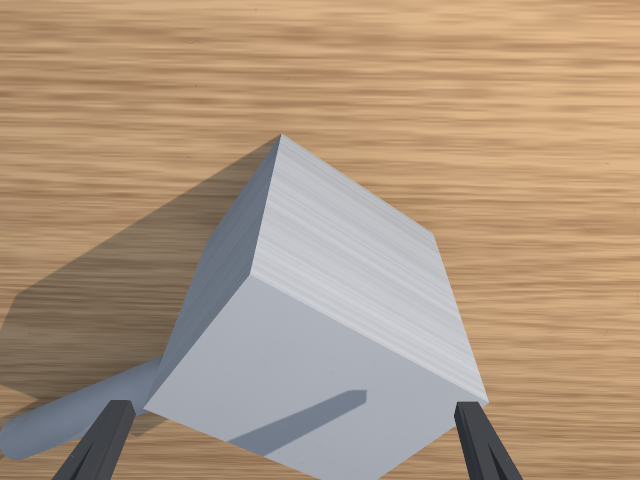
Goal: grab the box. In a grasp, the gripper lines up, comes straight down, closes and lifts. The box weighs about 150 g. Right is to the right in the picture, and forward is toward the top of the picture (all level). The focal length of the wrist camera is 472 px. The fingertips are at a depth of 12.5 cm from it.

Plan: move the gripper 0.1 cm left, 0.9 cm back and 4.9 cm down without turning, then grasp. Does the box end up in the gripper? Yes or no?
No

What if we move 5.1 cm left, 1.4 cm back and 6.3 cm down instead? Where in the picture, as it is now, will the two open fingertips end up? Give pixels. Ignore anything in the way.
(67, 291) and (281, 291)

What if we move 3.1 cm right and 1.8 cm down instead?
(260, 355) and (548, 356)
